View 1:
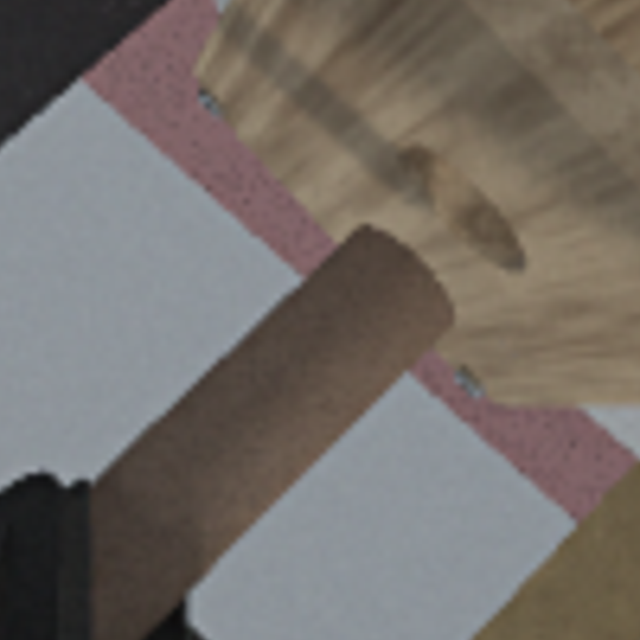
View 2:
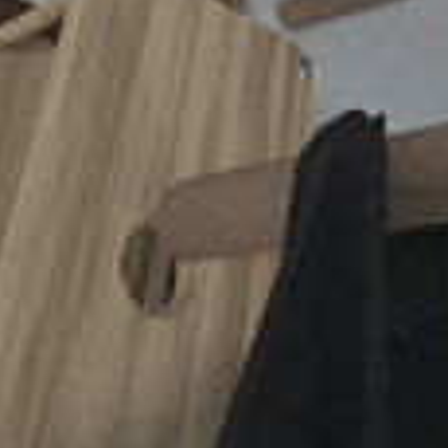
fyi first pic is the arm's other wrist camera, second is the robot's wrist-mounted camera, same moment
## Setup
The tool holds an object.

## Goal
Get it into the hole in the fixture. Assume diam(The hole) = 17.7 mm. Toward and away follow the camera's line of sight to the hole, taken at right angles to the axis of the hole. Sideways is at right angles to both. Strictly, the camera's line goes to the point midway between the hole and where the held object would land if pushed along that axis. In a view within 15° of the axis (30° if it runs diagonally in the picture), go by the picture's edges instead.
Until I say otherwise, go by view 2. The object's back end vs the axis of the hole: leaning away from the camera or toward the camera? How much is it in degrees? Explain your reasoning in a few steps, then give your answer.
If it were straight, the object would be seen about 40° from end-on
It's seen about 38° from end-on
Its back end leans 40 - 38 = 2° toward the camera, so its tip points away from the camera
Answer: Toward, 2 degrees
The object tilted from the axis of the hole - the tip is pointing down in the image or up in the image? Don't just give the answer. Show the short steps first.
Tip at (190, 219)
50 mm back along its center line: (380, 184)
If it were straight, that would be at (381, 154)
The difference has a component of 28.6 px down in the image
At about 6.12 px/mm, that's 28.6 / 6.12 = 4.7 mm
Its back end leans asin(4.7 / 50) = 5° that way, so its tip points up in the image
Answer: Up
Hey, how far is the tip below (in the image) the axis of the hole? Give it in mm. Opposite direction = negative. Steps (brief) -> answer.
Tip at (190, 219), hole at (164, 264)
Gap along the axis ≈ 8.4 mm
Pushed straight in, it lands at (162, 228)
Its miss has a component of 34.8 px up in the image
Scale that way ≈ 5.31 px/mm
Offset = 34.8 / 5.31 = 6.6 mm
Answer: -6.6
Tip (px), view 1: (405, 275)
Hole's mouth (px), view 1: (460, 206)
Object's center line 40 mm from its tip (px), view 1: (148, 527)
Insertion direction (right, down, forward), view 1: [0.72, -0.65, 0.25]
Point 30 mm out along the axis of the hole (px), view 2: (270, 231)
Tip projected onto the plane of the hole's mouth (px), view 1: (456, 225)
